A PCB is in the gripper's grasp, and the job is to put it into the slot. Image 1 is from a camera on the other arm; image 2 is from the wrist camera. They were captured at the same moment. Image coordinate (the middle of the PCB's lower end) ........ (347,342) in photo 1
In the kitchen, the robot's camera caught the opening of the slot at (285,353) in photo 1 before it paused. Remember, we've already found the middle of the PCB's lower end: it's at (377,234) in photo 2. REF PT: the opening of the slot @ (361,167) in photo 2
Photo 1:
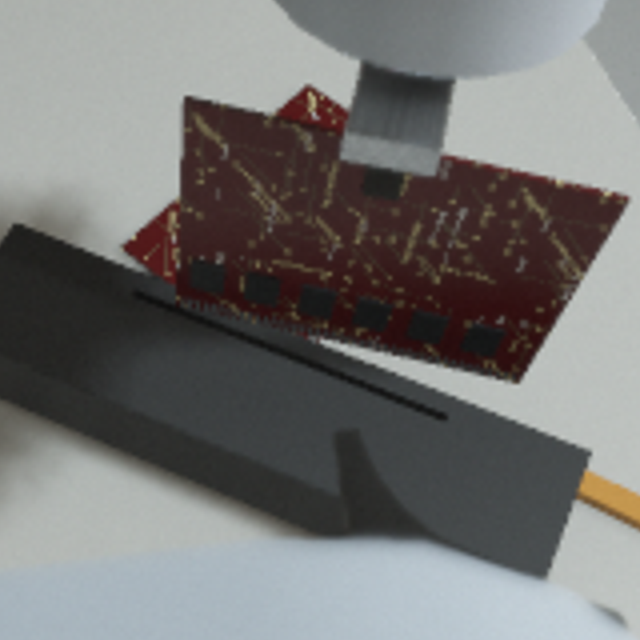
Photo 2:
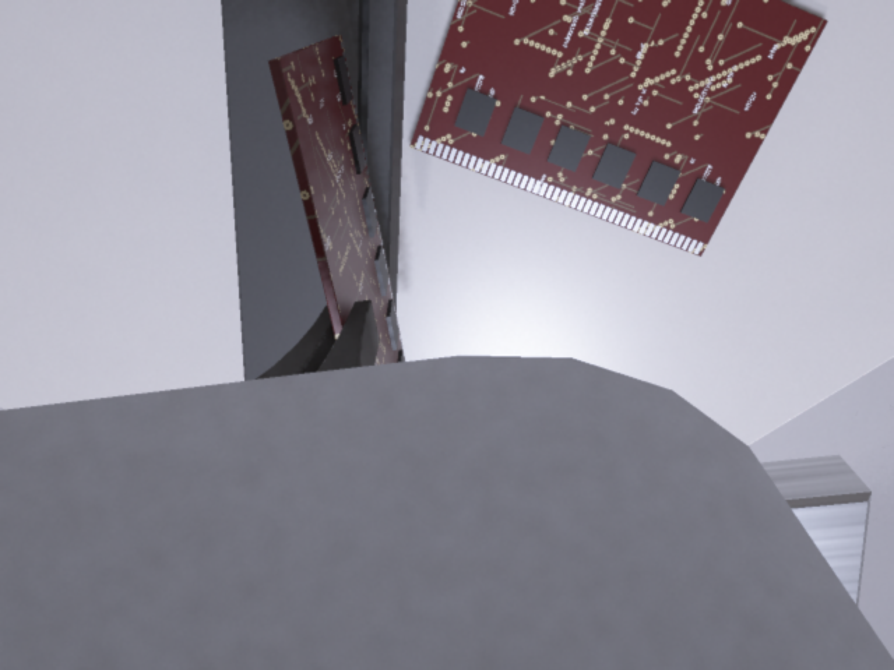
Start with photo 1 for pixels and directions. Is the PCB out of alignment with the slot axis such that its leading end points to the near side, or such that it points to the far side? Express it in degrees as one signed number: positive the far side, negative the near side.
-2

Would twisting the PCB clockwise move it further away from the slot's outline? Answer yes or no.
No

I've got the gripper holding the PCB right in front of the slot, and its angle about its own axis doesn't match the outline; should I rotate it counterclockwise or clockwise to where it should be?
Rotate it 12° clockwise.

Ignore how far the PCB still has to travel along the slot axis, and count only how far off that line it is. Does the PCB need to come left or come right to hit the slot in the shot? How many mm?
Left, 16 mm

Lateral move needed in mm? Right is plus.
-16 mm

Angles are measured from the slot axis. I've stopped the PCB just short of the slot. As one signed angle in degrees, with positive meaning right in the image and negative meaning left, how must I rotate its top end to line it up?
-3°

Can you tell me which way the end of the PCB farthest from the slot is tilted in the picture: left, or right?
Right
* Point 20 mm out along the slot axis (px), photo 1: (290,311)
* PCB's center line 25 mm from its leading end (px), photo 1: (365,282)
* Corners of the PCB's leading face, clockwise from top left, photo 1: (185,302), (510,377), (510,382), (184,307)
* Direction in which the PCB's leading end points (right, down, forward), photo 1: [-0.08, 0.43, 0.90]
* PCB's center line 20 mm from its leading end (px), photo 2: (371,262)
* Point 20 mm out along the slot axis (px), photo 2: (349,183)
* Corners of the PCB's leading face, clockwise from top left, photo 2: (336,47), (343,46), (410,385), (404,385)
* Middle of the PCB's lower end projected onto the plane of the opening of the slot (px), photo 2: (381,226)
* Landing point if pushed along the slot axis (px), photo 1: (343,358)

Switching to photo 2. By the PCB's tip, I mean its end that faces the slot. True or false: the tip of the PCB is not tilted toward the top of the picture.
False

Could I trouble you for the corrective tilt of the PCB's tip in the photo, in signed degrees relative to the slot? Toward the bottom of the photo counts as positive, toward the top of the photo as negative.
+2°

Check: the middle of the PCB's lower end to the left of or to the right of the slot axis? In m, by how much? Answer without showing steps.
0.004 m right

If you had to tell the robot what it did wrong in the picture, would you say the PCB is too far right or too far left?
I'd say it's too far right.
